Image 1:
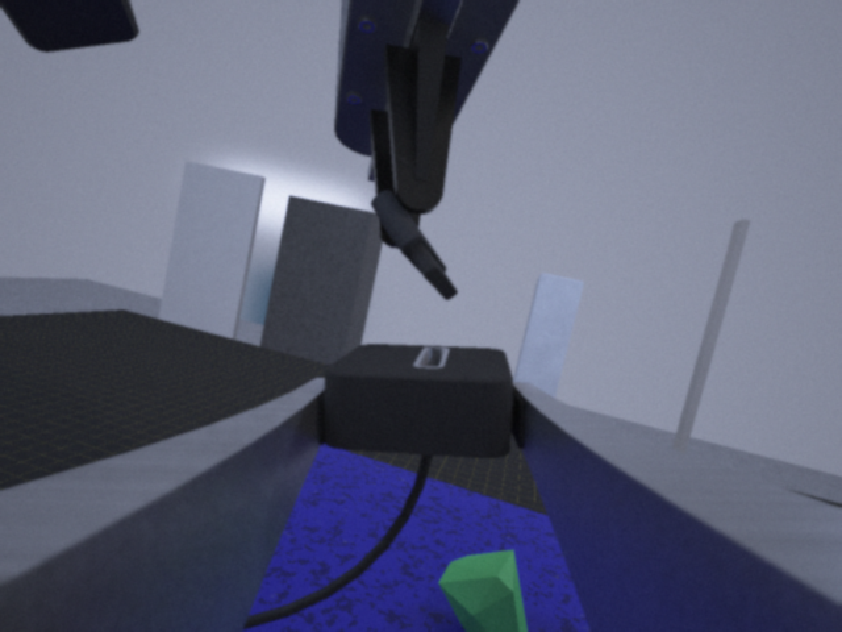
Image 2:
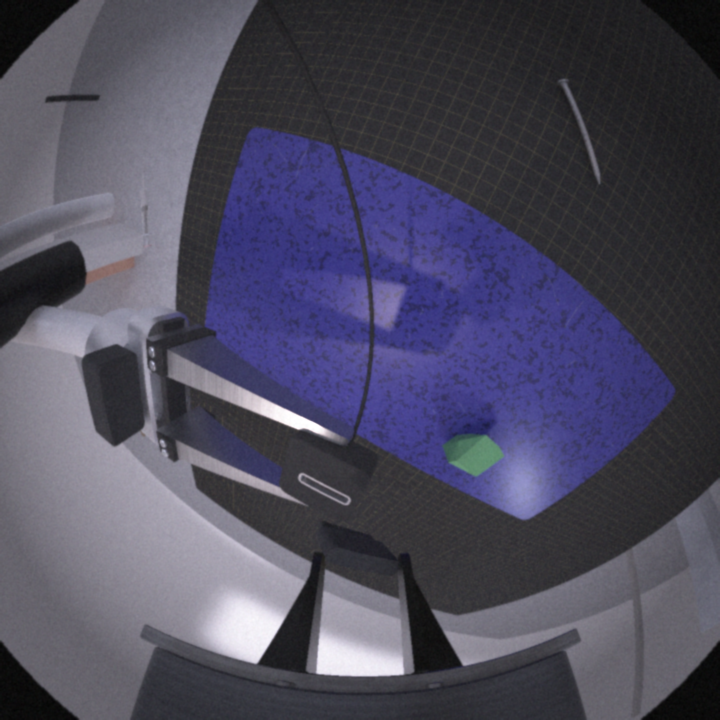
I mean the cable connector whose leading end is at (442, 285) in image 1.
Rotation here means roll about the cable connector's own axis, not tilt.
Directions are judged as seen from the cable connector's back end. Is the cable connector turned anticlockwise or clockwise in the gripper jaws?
clockwise

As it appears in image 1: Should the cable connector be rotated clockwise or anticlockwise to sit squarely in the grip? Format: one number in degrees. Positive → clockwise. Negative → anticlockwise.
25

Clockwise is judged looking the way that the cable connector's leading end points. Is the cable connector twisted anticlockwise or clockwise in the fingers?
clockwise

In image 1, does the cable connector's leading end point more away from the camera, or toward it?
toward
